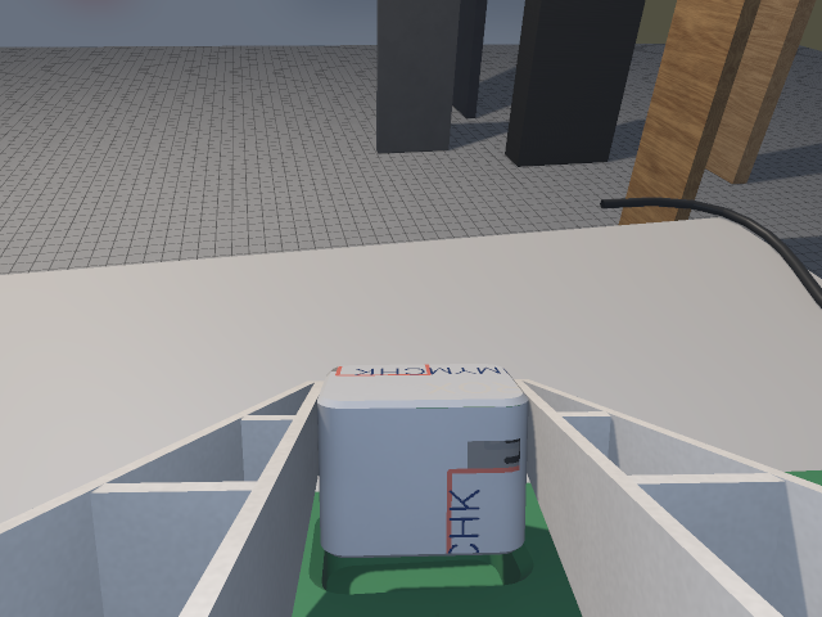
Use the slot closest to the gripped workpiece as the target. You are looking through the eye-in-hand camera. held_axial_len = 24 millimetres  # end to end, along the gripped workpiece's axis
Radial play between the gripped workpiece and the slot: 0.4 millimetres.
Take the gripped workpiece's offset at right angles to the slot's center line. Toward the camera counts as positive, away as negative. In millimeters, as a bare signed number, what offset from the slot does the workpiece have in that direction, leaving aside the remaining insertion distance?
3
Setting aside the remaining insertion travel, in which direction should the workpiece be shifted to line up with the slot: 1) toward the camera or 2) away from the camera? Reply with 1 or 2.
2
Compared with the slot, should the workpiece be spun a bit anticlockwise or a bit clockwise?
anticlockwise
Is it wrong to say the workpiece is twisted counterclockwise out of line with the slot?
Yes
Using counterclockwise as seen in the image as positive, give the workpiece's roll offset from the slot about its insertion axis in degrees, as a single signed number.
-3
